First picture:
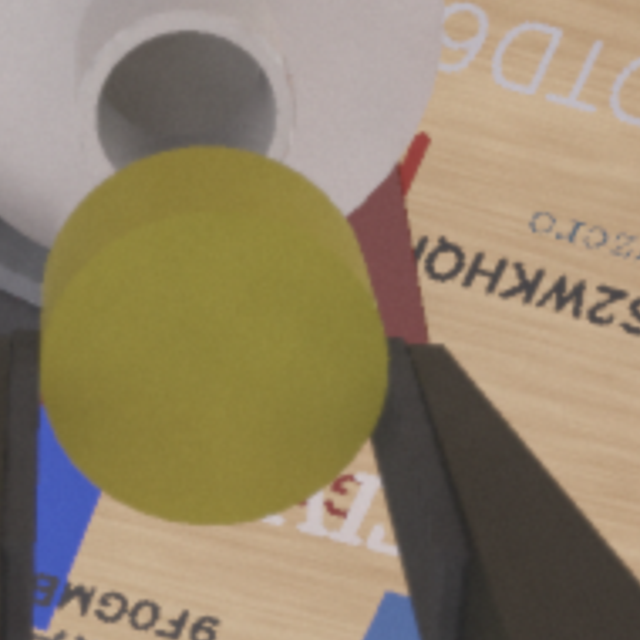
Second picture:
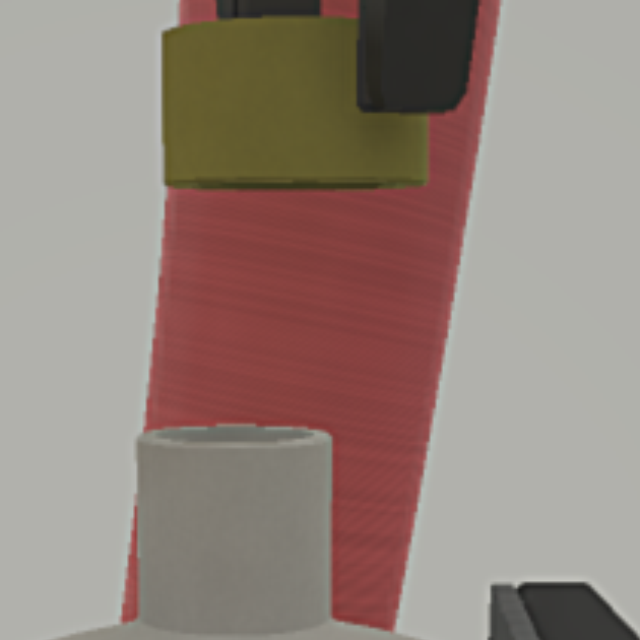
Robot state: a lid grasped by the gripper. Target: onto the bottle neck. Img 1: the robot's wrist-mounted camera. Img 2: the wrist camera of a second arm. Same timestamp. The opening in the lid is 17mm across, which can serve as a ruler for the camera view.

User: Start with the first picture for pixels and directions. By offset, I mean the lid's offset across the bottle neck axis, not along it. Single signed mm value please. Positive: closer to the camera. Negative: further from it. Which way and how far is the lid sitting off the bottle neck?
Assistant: -6

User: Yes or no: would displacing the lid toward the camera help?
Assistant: Yes

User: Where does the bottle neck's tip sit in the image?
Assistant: (186, 117)

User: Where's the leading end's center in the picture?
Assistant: (204, 297)

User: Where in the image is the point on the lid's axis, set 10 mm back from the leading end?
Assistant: (211, 360)

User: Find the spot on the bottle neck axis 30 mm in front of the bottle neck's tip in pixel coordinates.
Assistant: (206, 276)

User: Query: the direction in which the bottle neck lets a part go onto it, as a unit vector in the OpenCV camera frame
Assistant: [0.02, -0.38, 0.93]

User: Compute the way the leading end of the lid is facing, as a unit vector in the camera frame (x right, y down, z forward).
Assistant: [0.02, -0.38, 0.93]

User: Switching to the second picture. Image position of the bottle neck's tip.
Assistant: (233, 434)

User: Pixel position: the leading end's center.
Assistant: (294, 186)

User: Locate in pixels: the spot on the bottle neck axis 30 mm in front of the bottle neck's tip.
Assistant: (232, 55)

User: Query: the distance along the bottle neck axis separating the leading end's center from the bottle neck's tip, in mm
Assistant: 20

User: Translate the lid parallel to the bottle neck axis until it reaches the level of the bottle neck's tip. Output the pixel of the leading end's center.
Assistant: (293, 431)

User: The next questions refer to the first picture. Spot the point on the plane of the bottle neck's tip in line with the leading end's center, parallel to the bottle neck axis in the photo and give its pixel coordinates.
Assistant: (190, 189)

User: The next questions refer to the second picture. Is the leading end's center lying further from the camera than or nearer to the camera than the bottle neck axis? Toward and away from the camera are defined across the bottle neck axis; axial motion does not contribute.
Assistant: further

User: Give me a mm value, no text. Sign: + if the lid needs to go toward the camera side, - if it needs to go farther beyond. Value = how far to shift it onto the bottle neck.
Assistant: 3
